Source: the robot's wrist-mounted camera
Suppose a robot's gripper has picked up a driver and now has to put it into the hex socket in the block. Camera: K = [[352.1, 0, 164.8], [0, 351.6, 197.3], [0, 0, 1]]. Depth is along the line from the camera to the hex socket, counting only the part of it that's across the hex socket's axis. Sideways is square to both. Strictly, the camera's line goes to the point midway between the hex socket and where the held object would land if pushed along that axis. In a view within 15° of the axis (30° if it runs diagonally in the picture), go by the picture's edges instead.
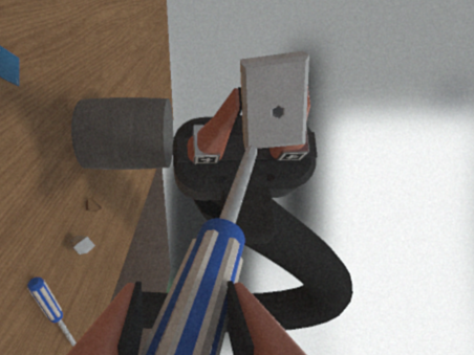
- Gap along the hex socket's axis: 16.6 mm

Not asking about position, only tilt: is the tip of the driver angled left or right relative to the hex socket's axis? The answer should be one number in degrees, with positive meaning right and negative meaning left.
12

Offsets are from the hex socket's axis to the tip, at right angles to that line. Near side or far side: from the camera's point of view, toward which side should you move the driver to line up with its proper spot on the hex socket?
Near side

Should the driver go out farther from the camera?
No
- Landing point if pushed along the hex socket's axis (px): (249, 137)
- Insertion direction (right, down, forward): [0.13, -0.49, 0.86]
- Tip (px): (251, 150)
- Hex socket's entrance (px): (277, 112)
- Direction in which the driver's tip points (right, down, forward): [0.33, -0.50, 0.80]
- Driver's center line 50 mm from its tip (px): (231, 208)
